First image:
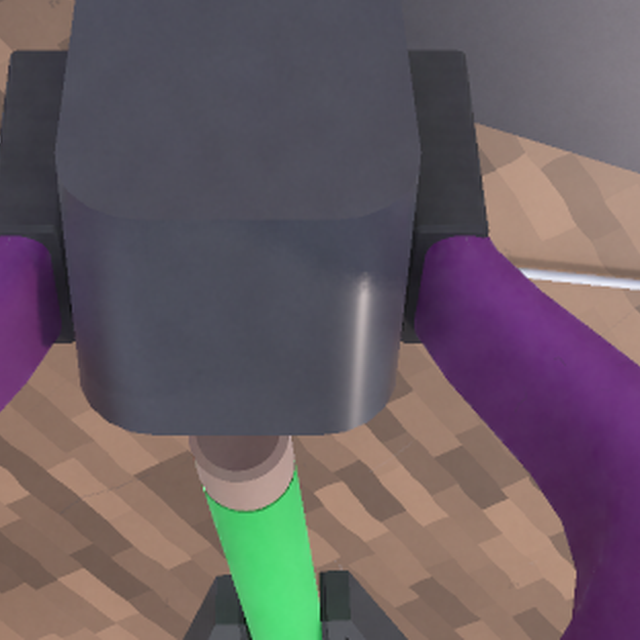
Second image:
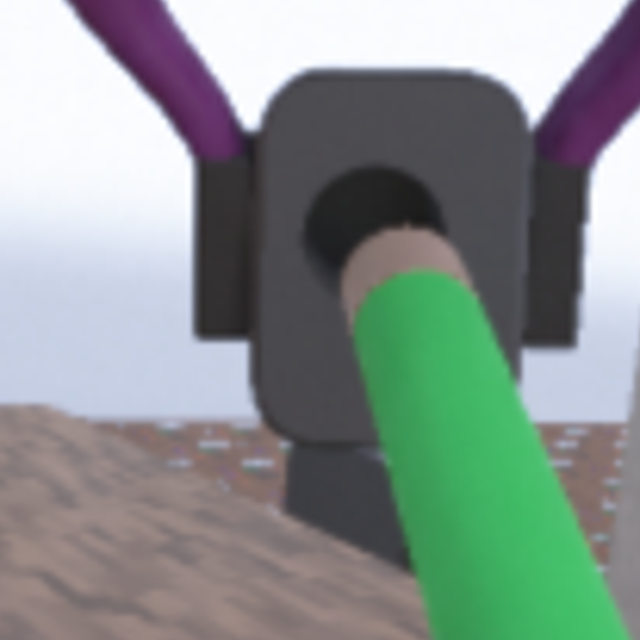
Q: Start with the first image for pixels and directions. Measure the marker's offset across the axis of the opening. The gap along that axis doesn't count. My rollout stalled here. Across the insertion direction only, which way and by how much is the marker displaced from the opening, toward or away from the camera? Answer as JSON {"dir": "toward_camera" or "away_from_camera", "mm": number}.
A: {"dir": "away_from_camera", "mm": 1.5}

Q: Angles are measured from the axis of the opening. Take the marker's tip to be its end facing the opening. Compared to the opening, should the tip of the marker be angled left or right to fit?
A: Right.

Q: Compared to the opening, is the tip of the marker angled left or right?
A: Left.

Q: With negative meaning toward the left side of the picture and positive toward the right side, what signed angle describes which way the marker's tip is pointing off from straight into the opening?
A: -5°

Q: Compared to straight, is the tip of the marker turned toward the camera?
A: Yes

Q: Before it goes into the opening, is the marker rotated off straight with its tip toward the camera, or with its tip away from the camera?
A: It's rotated with its tip toward the camera.

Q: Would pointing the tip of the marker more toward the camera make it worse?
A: Yes

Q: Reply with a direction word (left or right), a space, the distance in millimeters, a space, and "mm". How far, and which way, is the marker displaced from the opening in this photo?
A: right 1.8 mm

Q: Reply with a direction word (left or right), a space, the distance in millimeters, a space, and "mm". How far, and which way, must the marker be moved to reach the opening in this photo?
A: left 1.8 mm

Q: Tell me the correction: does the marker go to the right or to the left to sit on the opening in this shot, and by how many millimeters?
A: To the left, 1.8 millimeters
